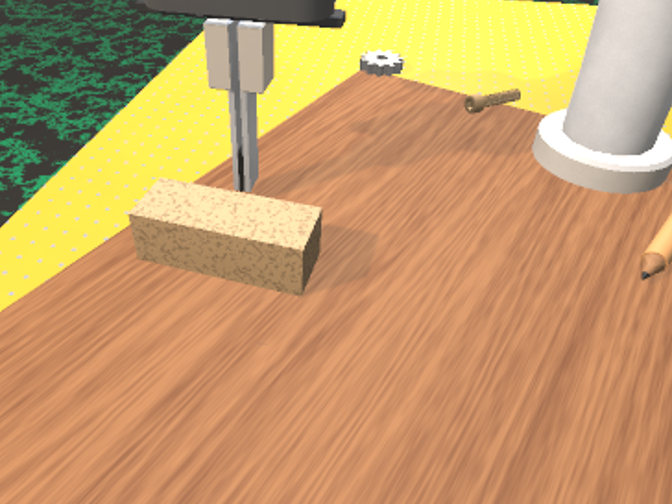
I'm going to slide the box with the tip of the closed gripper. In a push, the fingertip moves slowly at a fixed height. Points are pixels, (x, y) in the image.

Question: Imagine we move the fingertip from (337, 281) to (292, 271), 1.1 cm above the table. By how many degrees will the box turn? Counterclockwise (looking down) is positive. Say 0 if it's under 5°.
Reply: 0
